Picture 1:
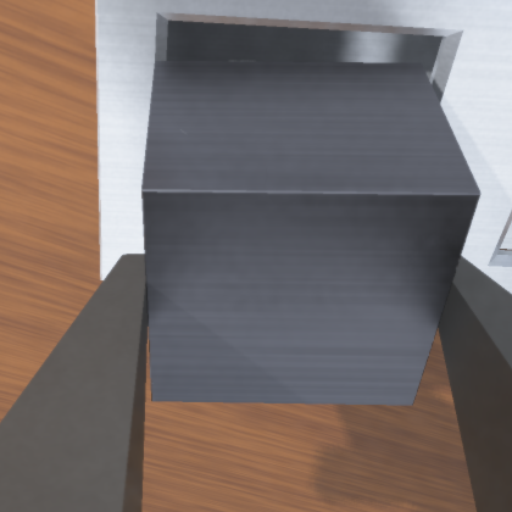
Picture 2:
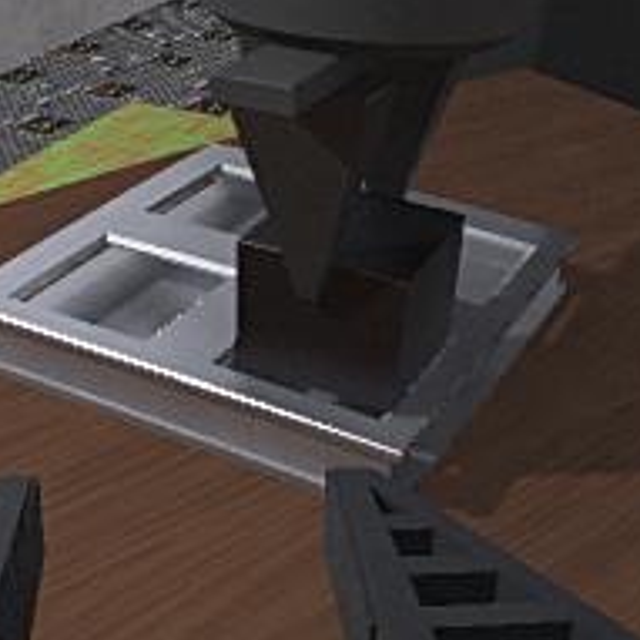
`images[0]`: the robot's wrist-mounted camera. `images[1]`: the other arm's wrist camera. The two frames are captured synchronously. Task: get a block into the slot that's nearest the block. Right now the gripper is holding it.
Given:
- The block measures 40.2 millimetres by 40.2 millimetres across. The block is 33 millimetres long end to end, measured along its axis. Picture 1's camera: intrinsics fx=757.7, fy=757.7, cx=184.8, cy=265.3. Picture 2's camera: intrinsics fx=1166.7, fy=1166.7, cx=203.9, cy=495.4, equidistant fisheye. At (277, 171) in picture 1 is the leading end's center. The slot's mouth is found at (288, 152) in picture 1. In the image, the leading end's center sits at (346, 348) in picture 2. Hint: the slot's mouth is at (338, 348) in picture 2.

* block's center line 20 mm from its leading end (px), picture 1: (286, 248)
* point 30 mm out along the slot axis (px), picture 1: (310, 271)
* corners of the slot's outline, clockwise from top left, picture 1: (167, 24), (448, 40), (383, 254), (157, 243)
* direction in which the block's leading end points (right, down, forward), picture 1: [0.02, -0.67, 0.75]
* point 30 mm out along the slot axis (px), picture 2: (346, 239)
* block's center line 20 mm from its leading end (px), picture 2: (351, 276)
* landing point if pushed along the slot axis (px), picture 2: (345, 354)
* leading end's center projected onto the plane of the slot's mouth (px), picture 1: (276, 165)
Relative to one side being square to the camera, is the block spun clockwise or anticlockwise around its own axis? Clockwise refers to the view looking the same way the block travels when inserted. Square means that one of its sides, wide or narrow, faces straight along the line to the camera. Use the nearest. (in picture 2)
clockwise
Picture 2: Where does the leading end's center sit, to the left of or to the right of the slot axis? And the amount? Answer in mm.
1.8 mm right
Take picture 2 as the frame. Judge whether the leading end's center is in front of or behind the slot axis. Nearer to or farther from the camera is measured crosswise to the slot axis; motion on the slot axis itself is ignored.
in front
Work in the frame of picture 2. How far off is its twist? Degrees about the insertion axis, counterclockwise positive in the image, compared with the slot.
+3
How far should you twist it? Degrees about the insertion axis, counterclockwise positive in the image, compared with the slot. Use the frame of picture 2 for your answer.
-3
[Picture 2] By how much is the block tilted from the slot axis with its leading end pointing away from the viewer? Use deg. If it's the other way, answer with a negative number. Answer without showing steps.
1
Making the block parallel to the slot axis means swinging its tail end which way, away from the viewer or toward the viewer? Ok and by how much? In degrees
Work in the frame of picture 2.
1° away
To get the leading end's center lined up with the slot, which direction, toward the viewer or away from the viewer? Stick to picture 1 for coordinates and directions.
toward
